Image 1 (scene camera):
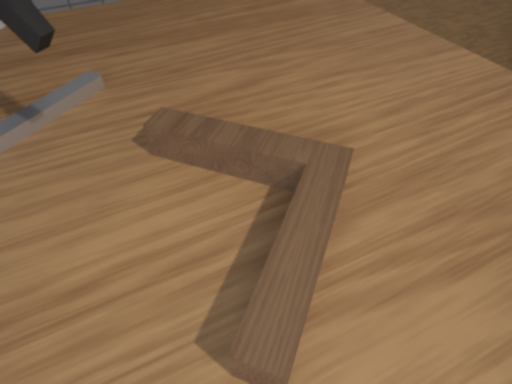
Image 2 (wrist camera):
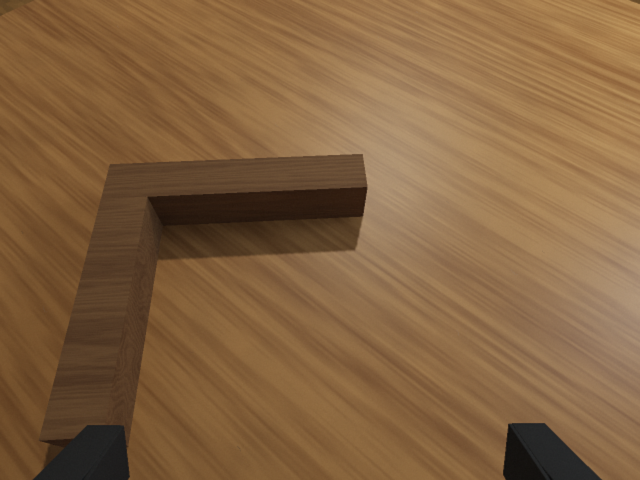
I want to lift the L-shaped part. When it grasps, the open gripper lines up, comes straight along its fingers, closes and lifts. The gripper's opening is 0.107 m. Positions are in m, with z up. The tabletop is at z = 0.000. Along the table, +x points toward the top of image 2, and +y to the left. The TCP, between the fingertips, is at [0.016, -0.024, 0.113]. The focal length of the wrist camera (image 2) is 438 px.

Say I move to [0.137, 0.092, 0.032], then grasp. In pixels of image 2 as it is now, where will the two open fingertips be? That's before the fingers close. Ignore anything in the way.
[28, 240] and [211, 240]

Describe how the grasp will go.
It's held firmly, and lifts cleanly.

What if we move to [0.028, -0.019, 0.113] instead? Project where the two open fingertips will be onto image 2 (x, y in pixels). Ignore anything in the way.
[119, 407] and [478, 405]

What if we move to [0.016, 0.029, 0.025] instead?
[81, 474] and [318, 473]

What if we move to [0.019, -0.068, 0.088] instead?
[289, 450] and [607, 448]

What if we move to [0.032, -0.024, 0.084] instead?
[168, 410] and [466, 409]
